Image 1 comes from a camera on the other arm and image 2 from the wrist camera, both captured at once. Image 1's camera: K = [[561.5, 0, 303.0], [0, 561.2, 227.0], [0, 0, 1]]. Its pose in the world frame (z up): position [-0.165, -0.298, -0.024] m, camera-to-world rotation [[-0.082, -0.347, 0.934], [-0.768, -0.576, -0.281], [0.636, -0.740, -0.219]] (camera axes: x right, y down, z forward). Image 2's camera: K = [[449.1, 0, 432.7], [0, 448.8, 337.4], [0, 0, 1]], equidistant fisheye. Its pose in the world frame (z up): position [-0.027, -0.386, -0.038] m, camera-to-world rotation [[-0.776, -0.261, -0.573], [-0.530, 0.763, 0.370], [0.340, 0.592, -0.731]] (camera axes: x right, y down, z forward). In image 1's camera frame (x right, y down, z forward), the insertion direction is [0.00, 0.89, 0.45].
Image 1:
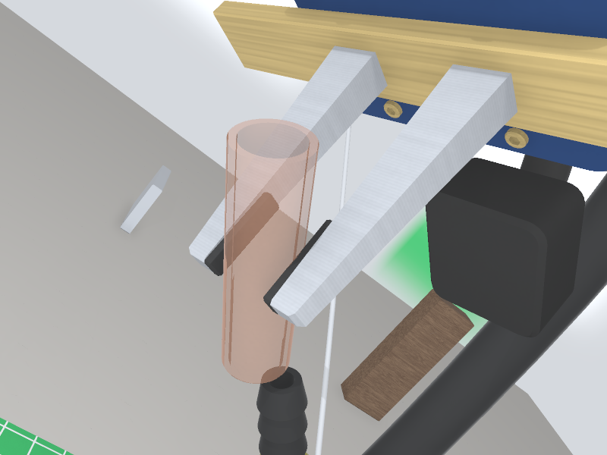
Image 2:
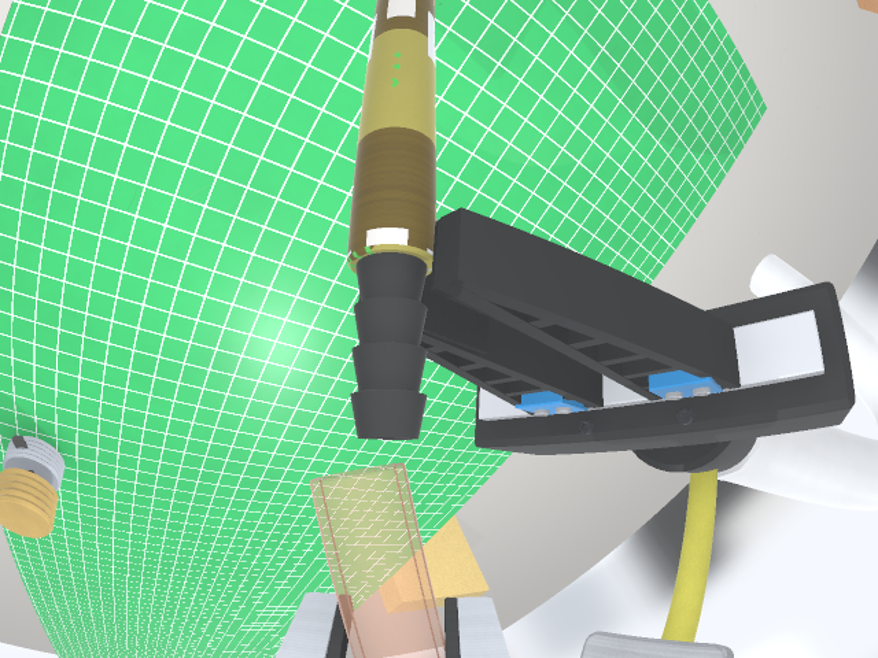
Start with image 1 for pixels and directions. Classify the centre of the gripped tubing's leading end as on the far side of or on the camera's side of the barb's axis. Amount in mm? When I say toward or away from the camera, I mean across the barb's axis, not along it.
2 mm to the far side
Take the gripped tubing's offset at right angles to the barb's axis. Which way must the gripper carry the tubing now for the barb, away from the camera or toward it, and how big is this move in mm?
Toward the camera, 2 mm.
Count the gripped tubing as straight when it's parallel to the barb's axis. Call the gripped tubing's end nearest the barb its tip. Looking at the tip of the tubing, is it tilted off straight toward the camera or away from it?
Away
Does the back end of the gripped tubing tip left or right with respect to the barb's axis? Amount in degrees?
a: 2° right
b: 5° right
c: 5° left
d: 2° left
b
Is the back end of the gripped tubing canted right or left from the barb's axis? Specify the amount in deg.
5° right
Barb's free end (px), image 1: (281, 379)
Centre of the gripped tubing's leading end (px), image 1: (255, 356)
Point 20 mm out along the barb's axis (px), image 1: (279, 302)
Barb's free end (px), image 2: (388, 438)
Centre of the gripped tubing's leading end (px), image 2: (357, 471)
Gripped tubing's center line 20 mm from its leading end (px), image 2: (384, 594)
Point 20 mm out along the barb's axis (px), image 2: (388, 573)
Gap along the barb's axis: 5 mm
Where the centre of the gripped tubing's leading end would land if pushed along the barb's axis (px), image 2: (357, 438)
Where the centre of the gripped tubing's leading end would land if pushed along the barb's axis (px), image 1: (256, 374)
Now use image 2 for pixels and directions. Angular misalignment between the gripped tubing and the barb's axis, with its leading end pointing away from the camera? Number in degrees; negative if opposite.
-1
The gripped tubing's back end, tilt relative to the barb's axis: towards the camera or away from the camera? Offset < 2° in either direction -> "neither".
neither
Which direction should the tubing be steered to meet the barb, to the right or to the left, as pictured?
It should be steered to the right.
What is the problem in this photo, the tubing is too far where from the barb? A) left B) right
A
